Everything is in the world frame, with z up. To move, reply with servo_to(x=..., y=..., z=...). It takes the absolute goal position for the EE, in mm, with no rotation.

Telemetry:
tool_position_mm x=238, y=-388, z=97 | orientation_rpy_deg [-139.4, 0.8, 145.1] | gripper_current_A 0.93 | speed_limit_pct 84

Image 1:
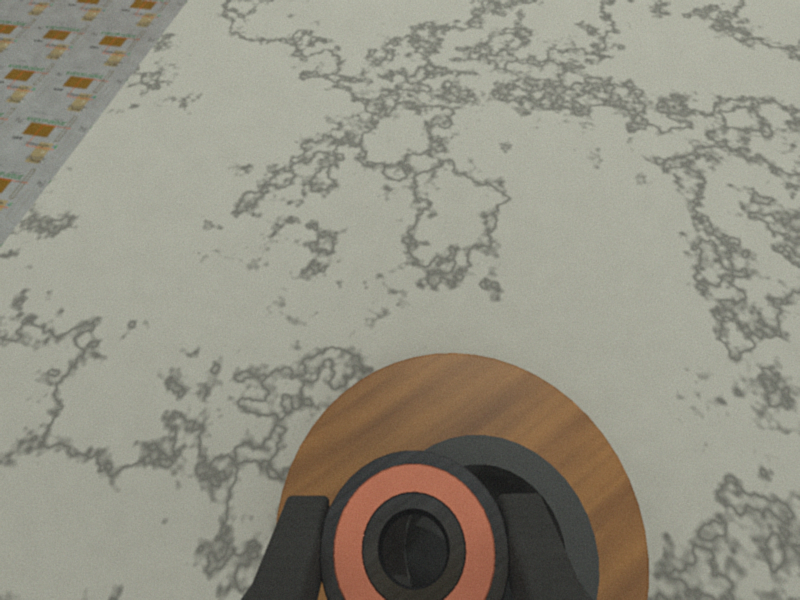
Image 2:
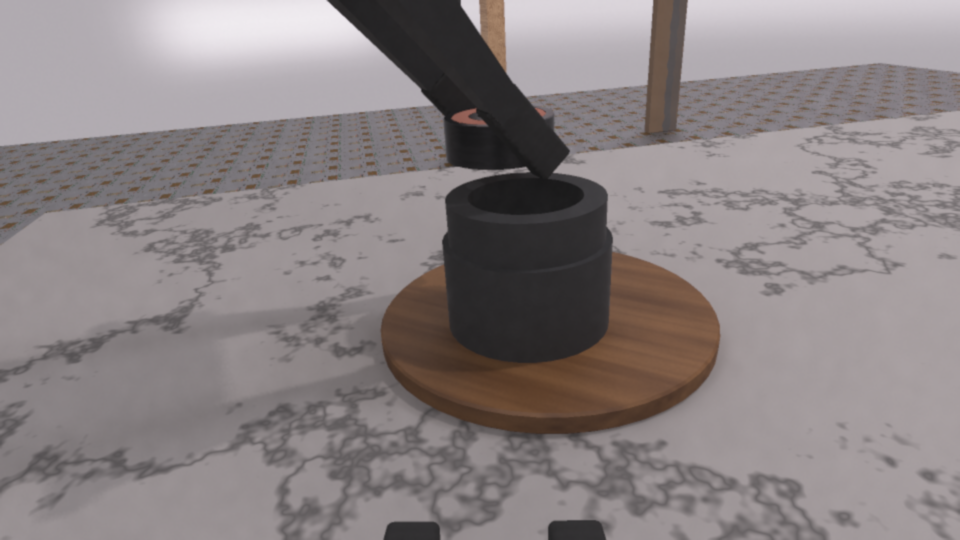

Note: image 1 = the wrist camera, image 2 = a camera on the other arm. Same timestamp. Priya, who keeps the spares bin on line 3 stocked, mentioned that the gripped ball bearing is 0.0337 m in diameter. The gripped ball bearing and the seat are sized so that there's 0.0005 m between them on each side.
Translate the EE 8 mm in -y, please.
servo_to(x=238, y=-396, z=97)
